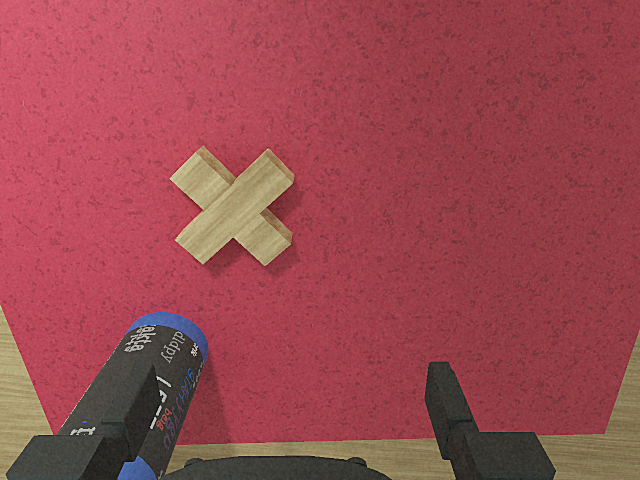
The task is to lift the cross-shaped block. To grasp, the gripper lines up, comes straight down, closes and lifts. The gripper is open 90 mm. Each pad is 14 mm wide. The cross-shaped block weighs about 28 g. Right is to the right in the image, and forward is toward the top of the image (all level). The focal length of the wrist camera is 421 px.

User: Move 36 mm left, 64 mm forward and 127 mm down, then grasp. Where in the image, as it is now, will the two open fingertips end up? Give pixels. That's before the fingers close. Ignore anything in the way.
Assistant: (155, 125) and (319, 124)

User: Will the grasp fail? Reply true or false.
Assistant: true
